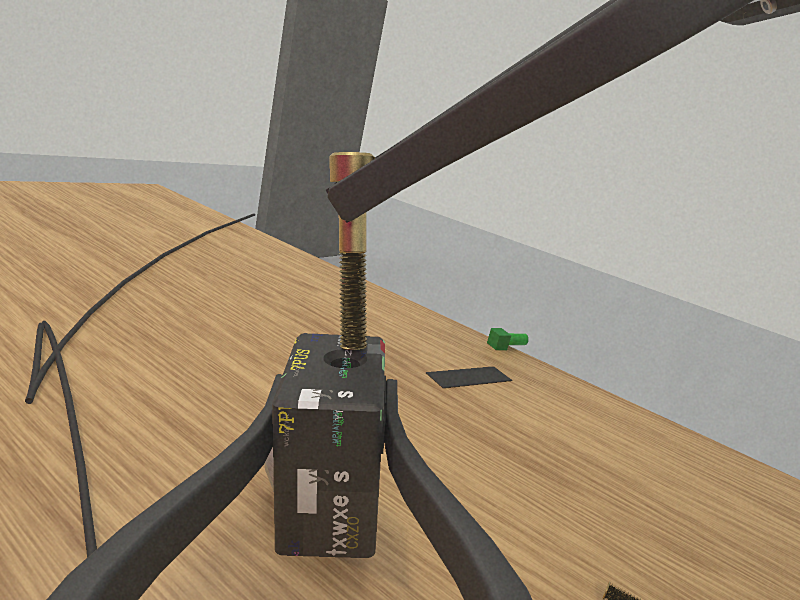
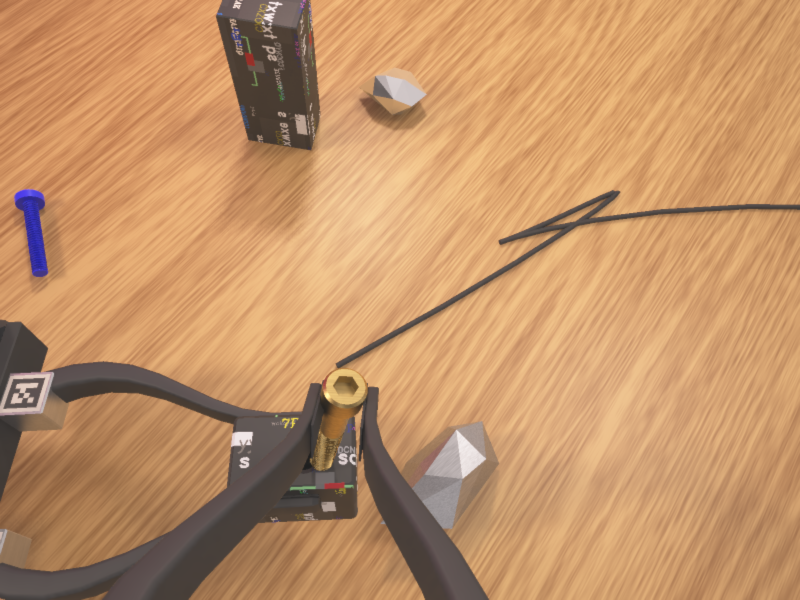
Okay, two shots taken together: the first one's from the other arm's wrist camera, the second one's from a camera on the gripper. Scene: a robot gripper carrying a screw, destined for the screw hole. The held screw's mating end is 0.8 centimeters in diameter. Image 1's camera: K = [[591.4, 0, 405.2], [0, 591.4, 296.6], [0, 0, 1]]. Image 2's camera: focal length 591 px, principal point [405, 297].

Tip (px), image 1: [353, 347]
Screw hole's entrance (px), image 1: [345, 358]
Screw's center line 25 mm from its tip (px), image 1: [352, 261]
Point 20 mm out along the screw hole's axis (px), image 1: [347, 291]
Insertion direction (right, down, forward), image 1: [-0.06, 0.94, 0.34]
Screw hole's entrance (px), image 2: [304, 456]
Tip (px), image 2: [321, 460]
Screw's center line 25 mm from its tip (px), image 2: [331, 430]
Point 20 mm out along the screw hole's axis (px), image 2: [298, 435]
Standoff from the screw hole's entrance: 0.8 mm
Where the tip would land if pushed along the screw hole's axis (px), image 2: [321, 460]
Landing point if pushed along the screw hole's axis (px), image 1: [353, 349]
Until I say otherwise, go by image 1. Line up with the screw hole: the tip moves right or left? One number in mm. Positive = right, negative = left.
-2.2
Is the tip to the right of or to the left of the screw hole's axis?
Right
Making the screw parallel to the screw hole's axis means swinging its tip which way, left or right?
Left
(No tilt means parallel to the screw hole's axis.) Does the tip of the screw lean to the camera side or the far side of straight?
It leans to the camera side, by 11°.
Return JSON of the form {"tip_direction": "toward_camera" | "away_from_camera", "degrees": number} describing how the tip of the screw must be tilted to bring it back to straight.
{"tip_direction": "away_from_camera", "degrees": 11}
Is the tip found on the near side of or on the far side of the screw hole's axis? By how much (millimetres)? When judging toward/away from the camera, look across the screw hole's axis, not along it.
5.9 mm to the far side
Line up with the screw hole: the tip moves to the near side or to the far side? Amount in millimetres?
5.9 mm to the near side
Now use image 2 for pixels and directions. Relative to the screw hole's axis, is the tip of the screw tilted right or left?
Left
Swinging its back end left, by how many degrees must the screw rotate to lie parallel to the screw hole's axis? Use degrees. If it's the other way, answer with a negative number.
11
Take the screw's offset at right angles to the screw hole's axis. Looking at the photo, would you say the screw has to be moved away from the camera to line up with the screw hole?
Yes
